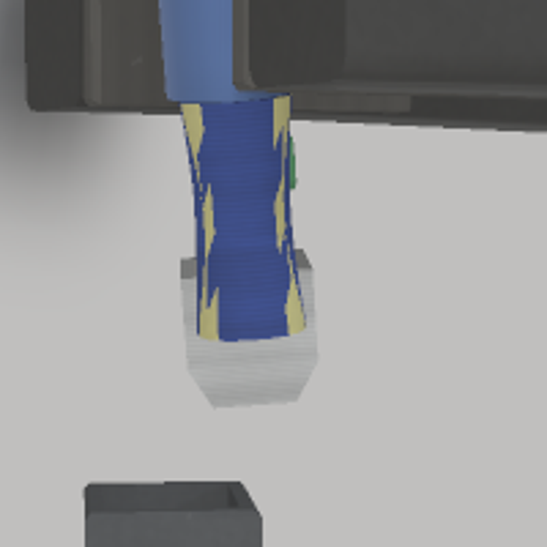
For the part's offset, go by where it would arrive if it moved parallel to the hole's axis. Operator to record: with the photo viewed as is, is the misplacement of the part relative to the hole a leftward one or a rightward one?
Rightward
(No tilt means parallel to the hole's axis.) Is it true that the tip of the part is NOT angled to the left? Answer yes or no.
yes
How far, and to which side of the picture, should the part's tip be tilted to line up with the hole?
4° to the left
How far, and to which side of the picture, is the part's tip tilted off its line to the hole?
4° to the right
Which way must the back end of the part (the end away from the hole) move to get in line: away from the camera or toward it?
Away from the camera
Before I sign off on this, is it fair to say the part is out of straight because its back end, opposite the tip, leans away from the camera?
No
